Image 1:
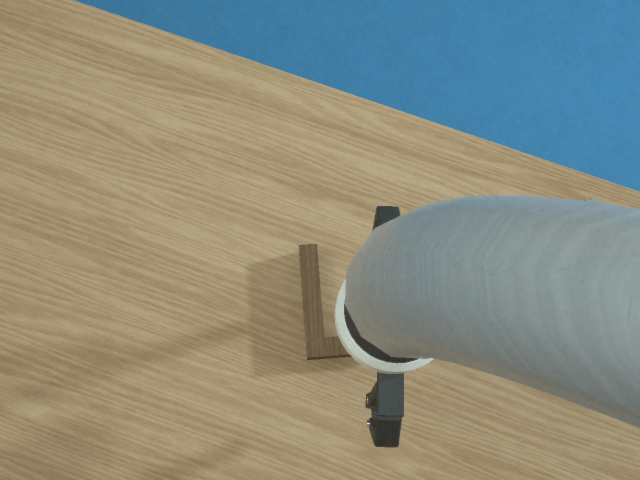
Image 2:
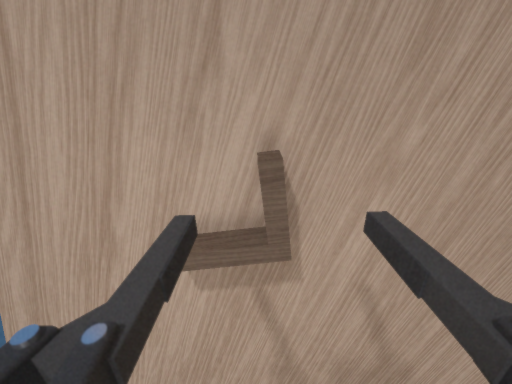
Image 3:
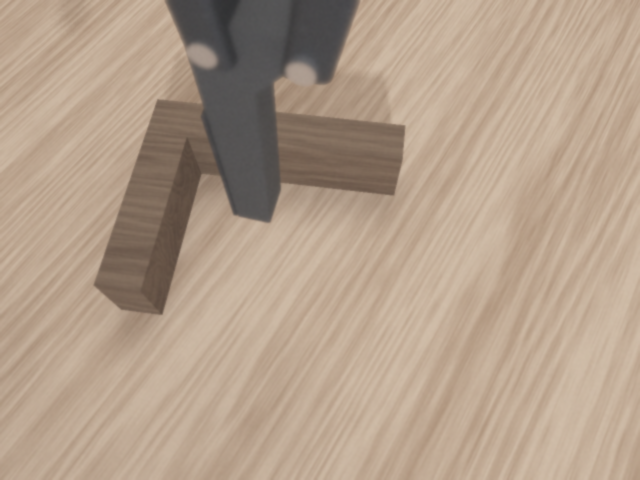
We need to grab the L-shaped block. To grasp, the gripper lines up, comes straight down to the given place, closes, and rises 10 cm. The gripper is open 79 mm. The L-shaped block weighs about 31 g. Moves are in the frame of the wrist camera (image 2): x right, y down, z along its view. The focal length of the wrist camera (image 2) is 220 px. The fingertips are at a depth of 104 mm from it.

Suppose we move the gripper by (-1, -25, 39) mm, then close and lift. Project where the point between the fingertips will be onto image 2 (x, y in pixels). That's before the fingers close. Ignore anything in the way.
(272, 176)

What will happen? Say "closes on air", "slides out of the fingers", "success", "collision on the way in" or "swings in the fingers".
success

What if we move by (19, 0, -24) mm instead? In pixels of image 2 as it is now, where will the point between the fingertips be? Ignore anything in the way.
(340, 232)
